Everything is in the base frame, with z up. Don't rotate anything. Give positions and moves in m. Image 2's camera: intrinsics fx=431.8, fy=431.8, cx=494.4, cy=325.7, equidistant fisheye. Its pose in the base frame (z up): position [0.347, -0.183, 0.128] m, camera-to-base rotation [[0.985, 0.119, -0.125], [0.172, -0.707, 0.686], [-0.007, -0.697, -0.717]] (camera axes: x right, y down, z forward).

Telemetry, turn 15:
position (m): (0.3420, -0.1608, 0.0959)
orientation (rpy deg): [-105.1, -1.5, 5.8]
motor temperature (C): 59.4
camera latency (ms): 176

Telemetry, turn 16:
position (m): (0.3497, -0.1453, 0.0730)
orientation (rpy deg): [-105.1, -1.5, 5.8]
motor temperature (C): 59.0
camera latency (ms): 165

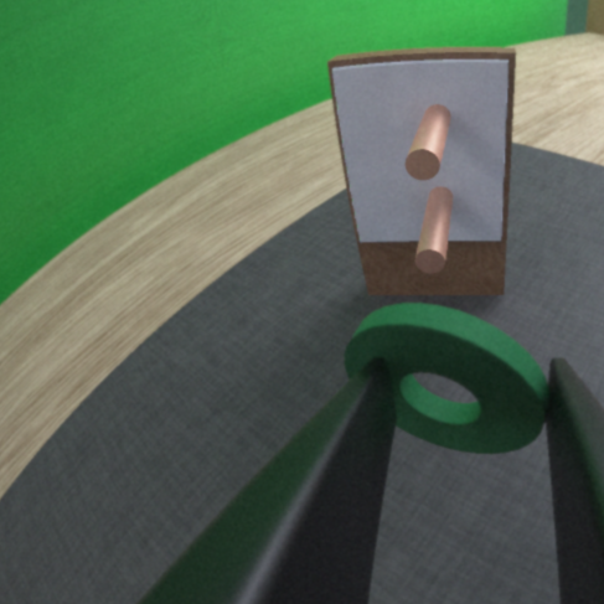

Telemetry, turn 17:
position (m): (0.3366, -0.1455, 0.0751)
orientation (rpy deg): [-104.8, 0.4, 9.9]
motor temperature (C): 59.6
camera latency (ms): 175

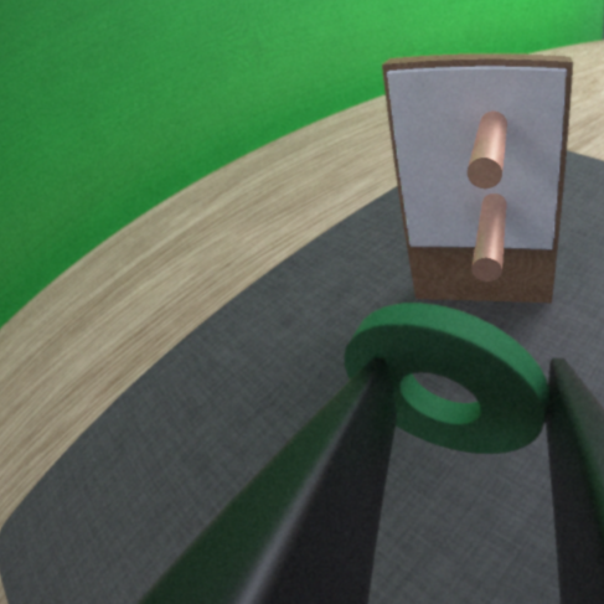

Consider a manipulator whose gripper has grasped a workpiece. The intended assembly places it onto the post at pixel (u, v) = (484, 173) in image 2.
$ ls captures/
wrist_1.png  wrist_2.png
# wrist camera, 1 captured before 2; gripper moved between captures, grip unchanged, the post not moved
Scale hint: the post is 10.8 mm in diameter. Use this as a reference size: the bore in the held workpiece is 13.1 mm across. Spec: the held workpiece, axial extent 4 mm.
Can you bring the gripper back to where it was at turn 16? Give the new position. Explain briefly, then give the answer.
Now at (0.3366, -0.1455, 0.0751)
Move by (0.0131, 0.0002, -0.0021)
x: 0.3366 + 0.0131 = 0.3497
y: -0.1455 + 0.0002 = -0.1453
z: 0.0751 - 0.0021 = 0.0730
=> (0.3497, -0.1453, 0.0730)
